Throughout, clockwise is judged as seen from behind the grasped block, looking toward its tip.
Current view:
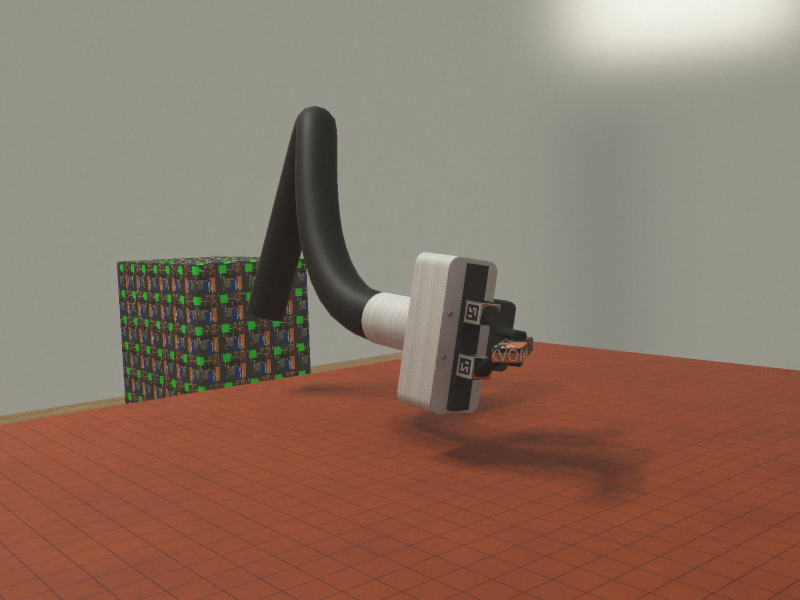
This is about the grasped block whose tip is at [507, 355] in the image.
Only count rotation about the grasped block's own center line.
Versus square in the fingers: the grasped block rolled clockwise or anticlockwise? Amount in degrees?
9 degrees clockwise
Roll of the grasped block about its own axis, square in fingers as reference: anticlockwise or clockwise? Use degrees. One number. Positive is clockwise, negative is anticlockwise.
9
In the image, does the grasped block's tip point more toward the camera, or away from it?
Toward
